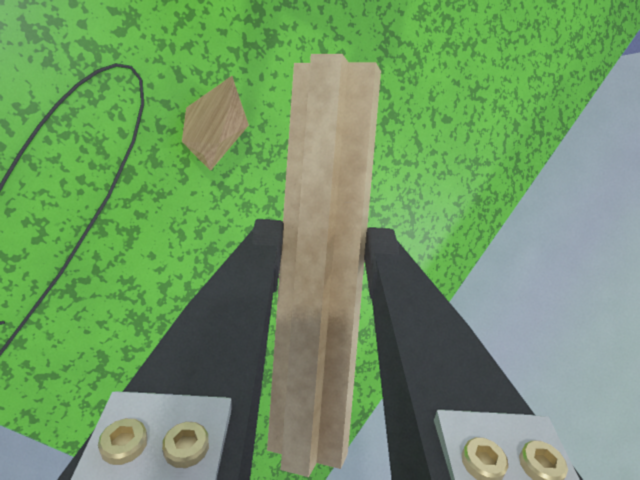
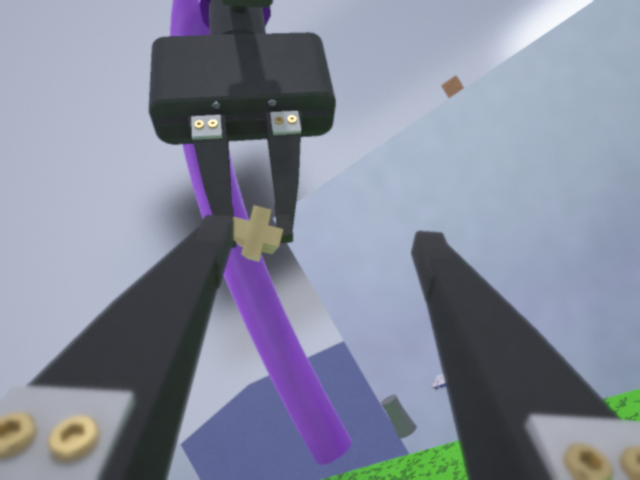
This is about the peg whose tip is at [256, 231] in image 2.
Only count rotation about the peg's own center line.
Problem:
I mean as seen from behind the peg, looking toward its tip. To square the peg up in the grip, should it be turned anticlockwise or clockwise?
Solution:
Clockwise
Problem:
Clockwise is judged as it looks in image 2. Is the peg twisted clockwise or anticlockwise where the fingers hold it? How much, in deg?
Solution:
Clockwise, 19°
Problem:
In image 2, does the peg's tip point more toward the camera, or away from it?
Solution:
Toward
